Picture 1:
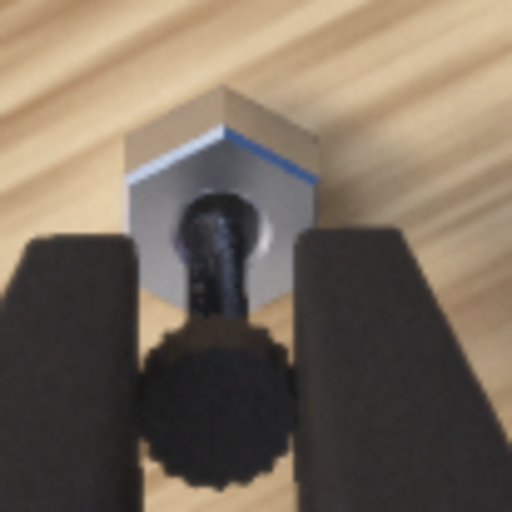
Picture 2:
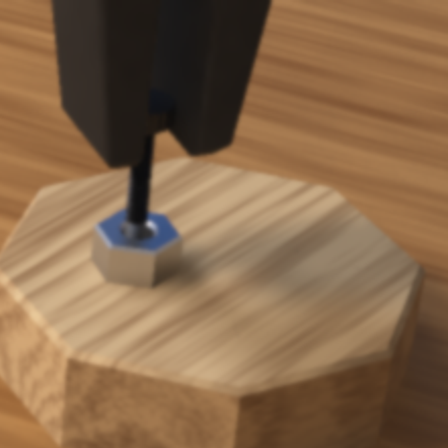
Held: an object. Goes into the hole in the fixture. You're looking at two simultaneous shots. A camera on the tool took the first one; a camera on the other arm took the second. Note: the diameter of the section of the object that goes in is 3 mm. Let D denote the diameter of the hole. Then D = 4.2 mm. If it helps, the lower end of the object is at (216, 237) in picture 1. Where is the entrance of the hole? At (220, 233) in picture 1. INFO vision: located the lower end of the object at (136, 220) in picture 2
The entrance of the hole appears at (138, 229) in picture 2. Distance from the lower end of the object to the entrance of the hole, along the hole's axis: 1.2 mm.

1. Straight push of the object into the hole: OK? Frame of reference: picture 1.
Yes. It's lined up and straight, so slide it straight in.
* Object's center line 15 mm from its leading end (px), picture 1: (217, 395)
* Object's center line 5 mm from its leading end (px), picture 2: (139, 185)
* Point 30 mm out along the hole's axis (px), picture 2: (158, 12)
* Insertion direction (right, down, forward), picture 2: [-0.04, 0.78, 0.63]
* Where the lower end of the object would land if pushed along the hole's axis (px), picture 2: (135, 228)
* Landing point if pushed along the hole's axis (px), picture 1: (215, 226)
